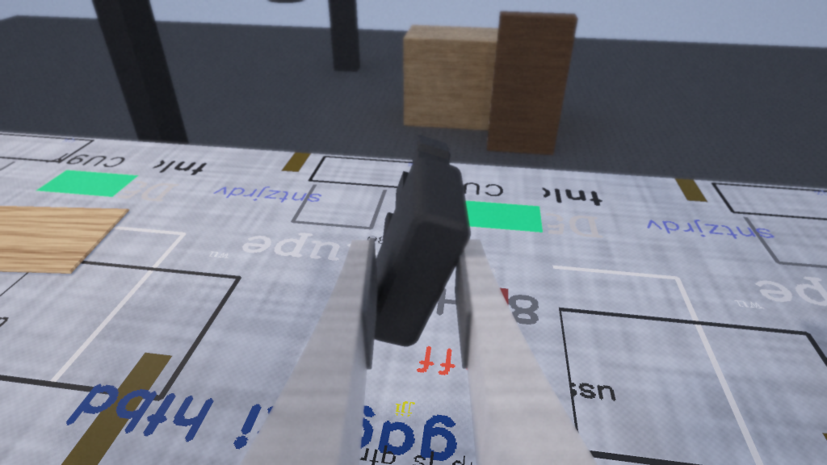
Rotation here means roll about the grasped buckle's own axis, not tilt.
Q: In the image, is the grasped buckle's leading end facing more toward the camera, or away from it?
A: Away
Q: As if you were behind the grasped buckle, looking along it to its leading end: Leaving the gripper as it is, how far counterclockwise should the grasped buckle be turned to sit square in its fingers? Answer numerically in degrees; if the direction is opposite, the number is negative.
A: 19.4
